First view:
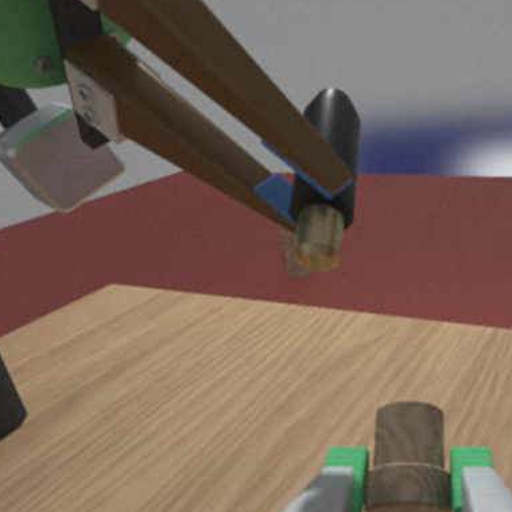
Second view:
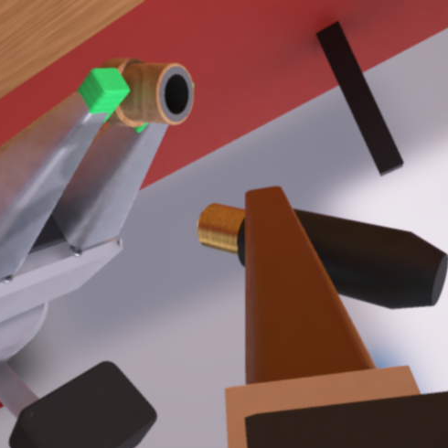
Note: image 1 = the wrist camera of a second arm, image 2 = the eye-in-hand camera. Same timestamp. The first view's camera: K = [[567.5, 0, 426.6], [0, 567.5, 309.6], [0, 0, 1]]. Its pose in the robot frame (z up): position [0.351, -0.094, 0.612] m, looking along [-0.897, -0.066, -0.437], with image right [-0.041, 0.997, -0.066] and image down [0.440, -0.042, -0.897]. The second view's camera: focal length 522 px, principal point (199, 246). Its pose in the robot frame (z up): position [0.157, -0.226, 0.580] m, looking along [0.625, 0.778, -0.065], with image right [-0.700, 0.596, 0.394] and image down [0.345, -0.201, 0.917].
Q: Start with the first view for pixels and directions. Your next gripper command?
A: Shift the grasped round plug 24.1 mm right and 25.4 mm away from the camera. Then push it straight in.
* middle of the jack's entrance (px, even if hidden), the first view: (409, 413)
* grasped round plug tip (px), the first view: (316, 262)
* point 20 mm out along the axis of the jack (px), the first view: (411, 341)
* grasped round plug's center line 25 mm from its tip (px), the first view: (325, 180)
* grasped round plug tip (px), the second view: (205, 223)
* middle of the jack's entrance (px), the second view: (176, 94)
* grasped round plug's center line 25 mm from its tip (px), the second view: (300, 246)
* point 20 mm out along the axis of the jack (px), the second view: (237, 96)
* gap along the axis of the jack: 24.8 mm
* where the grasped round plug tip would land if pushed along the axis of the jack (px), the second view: (130, 208)
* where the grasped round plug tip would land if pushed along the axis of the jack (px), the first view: (303, 360)

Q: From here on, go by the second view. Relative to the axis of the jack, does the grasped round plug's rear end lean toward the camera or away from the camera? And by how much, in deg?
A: 0 degrees

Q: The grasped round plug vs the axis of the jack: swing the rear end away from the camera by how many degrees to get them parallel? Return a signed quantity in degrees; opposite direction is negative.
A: 0
